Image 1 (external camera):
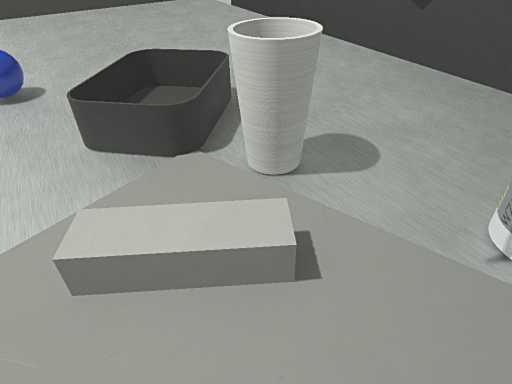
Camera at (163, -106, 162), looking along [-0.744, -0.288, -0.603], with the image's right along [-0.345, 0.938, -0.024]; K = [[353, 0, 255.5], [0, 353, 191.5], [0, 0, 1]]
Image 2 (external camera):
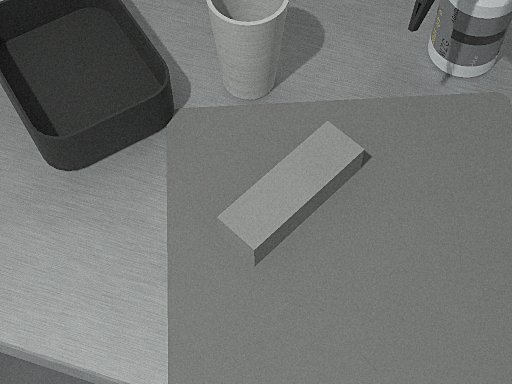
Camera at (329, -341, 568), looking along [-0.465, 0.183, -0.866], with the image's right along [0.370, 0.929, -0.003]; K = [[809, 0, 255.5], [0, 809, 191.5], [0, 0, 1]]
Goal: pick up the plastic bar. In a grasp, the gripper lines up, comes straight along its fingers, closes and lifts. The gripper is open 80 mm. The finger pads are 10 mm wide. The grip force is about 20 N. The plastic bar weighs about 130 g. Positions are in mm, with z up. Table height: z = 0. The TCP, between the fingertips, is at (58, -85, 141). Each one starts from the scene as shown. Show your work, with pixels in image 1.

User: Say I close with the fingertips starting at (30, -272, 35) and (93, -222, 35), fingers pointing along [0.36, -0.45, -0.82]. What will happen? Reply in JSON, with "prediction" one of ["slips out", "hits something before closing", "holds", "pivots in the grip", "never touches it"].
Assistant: Open fingertips: (87, 181) and (79, 276)
Their height above the table: 35 mm
Way in: clear.
Between the pads: nothing. They close 3 mm short of it.
Answer: {"prediction": "never touches it"}

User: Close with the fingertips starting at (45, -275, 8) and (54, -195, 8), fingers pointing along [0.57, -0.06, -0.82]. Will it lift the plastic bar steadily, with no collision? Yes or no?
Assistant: Open fingertips: (80, 227) and (181, 267)
Their height above the table: 8 mm
Way in: a finger hits the plastic bar at (200, 219).
Answer: No
